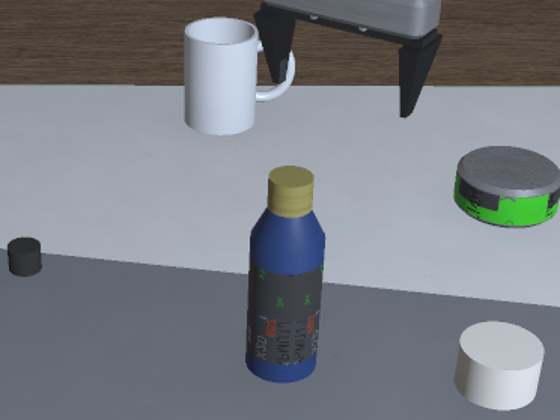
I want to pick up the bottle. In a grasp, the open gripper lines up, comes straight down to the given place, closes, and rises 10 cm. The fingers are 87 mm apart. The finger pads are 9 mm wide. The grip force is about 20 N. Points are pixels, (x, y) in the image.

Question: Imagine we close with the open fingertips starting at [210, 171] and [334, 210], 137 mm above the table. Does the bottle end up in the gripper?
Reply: No
